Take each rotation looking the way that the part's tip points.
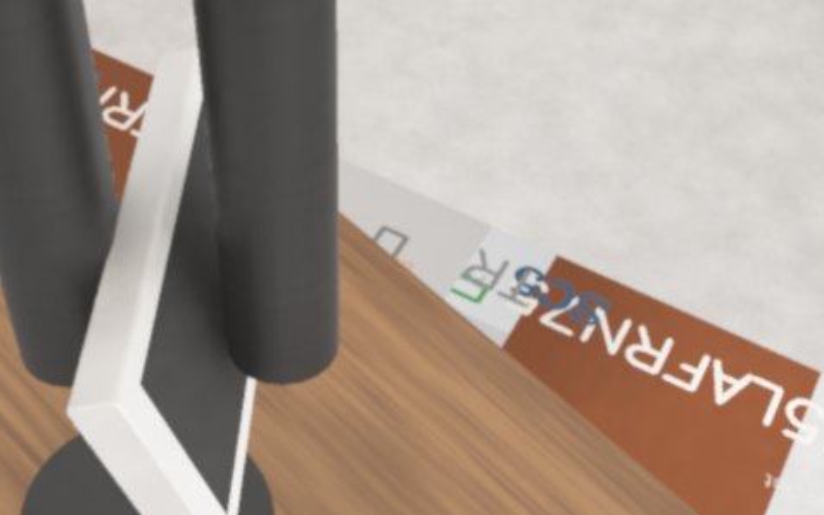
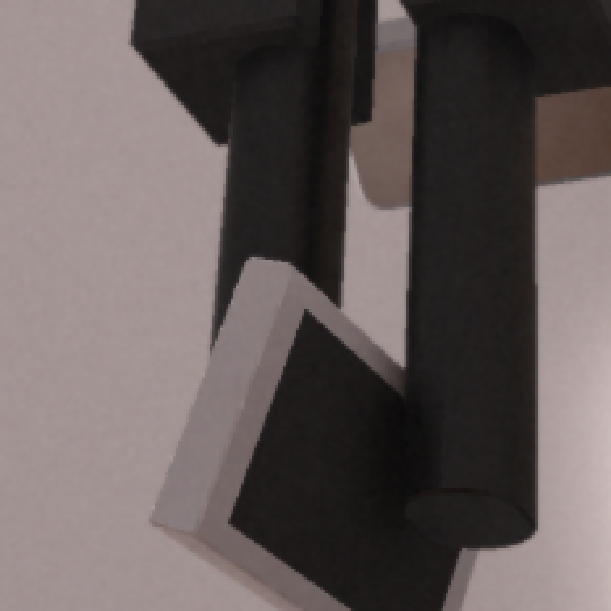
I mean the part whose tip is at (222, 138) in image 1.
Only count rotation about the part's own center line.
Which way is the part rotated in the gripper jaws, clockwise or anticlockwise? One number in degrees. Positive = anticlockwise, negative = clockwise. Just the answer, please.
18
